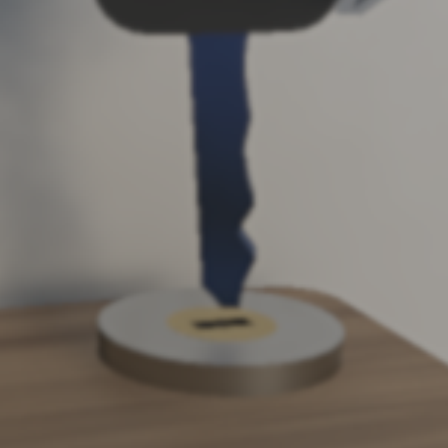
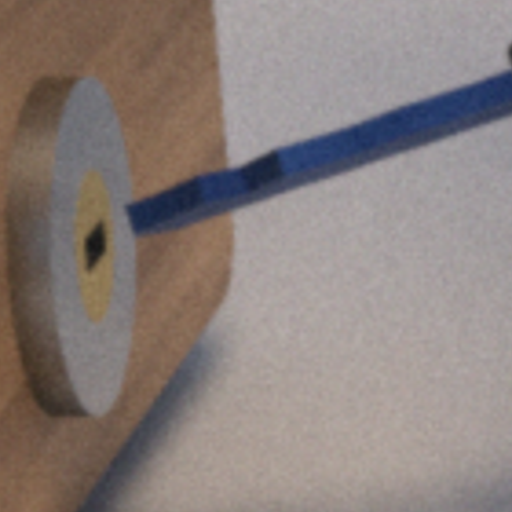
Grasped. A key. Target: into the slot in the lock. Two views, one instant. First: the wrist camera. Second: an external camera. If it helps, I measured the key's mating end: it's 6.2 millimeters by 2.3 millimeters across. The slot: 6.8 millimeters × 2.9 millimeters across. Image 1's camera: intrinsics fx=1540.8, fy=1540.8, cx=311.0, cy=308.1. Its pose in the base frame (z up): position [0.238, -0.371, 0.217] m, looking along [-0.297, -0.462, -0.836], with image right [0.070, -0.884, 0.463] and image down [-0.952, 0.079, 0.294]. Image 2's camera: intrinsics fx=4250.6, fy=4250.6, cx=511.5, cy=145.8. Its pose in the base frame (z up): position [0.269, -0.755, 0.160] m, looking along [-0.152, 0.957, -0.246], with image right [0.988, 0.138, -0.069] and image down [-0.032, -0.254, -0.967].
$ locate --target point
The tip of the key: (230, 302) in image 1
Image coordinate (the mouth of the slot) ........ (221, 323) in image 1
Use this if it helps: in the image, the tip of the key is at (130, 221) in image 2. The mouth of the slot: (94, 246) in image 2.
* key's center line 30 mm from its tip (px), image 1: (220, 49)
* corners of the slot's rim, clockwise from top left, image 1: (188, 322), (244, 317), (255, 325), (199, 330)
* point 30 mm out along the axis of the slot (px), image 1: (237, 49)
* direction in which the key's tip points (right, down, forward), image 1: [0.00, 0.81, 0.58]
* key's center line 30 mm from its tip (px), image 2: (490, 99)
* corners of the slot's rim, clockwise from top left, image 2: (102, 216), (106, 251), (86, 275), (82, 239)
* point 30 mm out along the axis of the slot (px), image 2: (469, 234)
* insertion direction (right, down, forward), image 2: [-0.99, 0.03, 0.15]
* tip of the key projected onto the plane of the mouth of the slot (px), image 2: (92, 223)
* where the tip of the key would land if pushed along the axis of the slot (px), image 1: (229, 328)
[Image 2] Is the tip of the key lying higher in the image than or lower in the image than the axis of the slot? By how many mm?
higher, 1.8 mm
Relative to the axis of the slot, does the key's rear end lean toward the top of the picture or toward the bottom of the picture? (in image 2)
up
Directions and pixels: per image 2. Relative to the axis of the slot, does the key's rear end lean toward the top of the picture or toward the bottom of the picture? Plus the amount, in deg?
up, 17 deg
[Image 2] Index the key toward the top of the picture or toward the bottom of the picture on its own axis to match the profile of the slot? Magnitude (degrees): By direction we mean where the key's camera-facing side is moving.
down, 25 deg
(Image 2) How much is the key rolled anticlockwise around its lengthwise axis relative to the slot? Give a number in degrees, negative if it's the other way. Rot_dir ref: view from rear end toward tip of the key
-25
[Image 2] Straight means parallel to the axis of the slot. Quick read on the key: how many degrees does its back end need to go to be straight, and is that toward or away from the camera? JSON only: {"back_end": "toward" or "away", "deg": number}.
{"back_end": "toward", "deg": 8}
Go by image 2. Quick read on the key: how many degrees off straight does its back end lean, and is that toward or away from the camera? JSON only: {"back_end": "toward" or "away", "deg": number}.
{"back_end": "away", "deg": 8}
